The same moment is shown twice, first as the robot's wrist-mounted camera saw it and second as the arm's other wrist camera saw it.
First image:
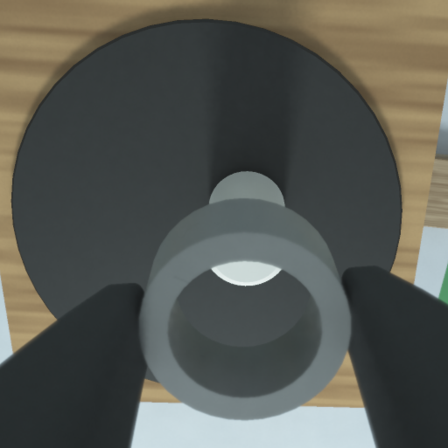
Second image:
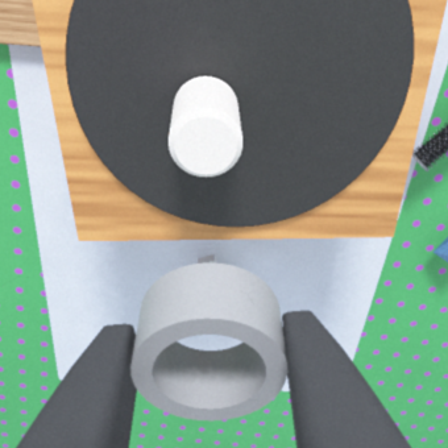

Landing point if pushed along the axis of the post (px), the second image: [209, 195]
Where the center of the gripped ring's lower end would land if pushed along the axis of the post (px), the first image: [244, 186]
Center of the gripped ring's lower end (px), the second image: [210, 316]
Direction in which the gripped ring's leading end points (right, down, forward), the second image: [-0.01, -0.61, 0.79]
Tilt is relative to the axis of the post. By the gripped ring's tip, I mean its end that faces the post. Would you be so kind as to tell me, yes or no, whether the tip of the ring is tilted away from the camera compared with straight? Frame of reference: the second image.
No
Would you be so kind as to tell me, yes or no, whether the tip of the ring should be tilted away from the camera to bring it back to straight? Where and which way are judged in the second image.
Yes
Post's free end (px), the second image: [205, 146]
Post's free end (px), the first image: [246, 249]
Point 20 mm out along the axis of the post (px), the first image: [246, 281]
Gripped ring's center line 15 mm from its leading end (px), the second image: [209, 363]
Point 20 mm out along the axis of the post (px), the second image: [205, 175]
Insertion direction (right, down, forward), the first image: [0.02, -0.49, 0.87]
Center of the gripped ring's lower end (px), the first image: [243, 287]
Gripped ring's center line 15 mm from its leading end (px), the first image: [244, 324]
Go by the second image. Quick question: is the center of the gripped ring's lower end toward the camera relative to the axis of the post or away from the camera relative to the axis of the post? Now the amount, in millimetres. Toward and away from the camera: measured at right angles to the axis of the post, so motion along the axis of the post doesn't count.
Away, 18 mm
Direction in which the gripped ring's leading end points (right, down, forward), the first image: [0.00, -0.46, 0.89]
